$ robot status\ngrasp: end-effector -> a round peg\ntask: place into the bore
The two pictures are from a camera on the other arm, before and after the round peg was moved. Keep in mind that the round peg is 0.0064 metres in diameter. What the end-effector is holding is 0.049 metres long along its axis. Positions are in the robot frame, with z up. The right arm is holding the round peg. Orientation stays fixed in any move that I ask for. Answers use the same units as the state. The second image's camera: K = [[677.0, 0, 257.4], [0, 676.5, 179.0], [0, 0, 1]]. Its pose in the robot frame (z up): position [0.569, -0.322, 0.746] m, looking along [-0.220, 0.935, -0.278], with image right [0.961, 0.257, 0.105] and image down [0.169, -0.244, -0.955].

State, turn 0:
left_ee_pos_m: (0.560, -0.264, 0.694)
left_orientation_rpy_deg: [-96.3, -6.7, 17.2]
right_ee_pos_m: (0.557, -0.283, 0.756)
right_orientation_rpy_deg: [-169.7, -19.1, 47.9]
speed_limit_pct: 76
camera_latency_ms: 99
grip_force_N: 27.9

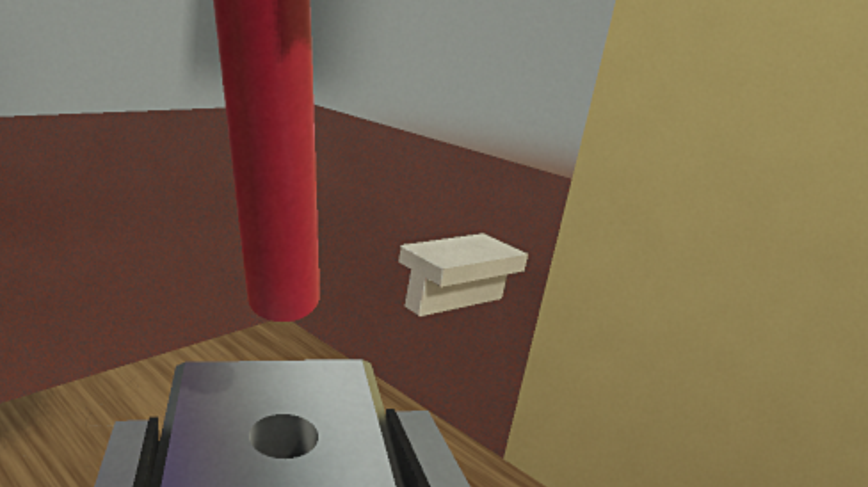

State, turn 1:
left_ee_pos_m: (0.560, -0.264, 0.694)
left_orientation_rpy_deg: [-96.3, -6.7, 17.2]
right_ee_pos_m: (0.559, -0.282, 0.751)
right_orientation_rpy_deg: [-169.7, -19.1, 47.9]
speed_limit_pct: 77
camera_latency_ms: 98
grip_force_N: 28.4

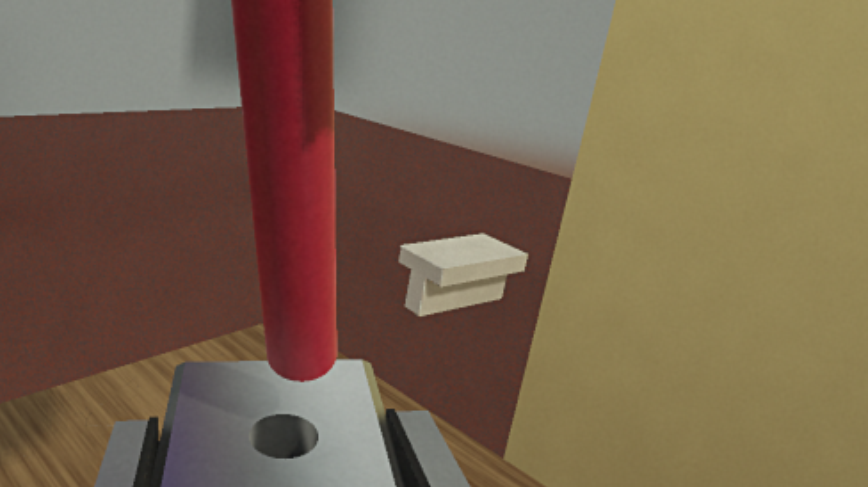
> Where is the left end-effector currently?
(0.560, -0.264, 0.694)
